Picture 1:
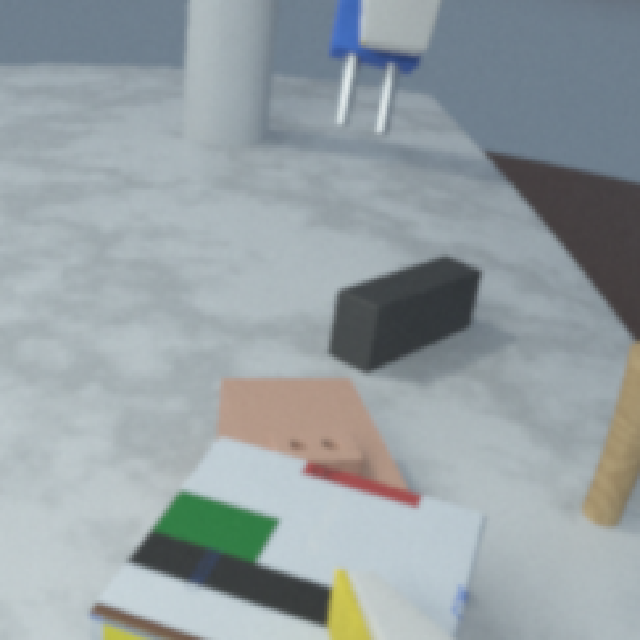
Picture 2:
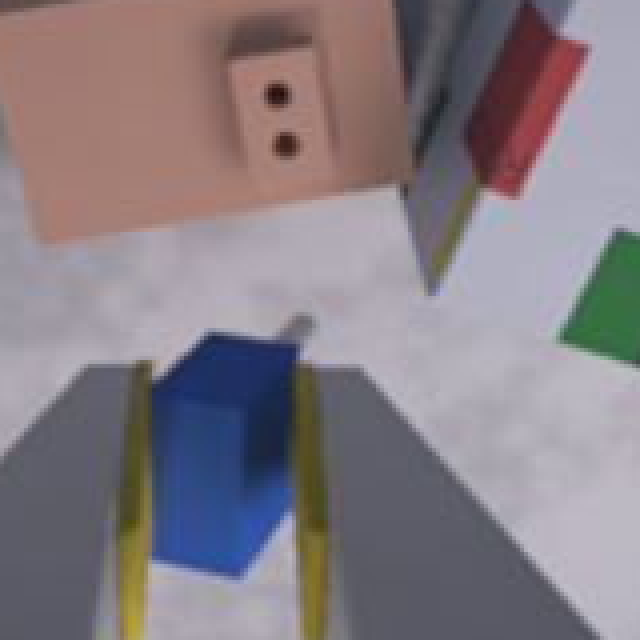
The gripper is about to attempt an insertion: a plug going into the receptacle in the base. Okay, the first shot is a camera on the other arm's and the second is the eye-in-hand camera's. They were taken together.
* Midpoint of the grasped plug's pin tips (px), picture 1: (360, 129)
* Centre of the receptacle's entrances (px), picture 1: (315, 443)
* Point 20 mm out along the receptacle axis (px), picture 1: (327, 370)
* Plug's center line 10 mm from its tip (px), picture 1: (369, 83)
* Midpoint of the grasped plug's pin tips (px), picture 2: (302, 363)
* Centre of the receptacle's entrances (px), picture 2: (281, 120)
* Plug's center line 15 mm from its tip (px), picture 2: (252, 419)
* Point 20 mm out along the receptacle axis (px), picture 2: (286, 168)
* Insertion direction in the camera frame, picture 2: [-0.03, -0.48, 0.88]
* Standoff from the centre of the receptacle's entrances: 75.9 mm
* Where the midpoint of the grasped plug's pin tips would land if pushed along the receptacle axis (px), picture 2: (279, 119)
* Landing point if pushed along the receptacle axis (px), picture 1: (315, 443)
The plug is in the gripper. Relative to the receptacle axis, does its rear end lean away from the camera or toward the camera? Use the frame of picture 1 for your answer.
Away
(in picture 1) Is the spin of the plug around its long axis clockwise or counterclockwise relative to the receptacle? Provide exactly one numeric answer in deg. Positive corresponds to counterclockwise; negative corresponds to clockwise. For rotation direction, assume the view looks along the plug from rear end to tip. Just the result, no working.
-11.1
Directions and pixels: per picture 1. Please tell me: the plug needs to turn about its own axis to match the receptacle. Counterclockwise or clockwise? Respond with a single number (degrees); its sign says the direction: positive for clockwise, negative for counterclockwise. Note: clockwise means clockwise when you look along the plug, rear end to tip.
-11.1
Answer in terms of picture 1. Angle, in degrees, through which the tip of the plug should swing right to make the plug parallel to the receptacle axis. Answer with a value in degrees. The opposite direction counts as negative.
3.0
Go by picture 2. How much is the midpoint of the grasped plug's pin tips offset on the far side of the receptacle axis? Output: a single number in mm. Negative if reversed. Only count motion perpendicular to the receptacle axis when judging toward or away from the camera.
-0.1
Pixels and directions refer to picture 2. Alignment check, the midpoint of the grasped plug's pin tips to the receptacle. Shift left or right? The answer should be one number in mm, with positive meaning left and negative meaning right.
-0.3
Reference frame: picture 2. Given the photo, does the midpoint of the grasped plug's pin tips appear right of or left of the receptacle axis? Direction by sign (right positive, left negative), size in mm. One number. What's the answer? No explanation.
-0.3
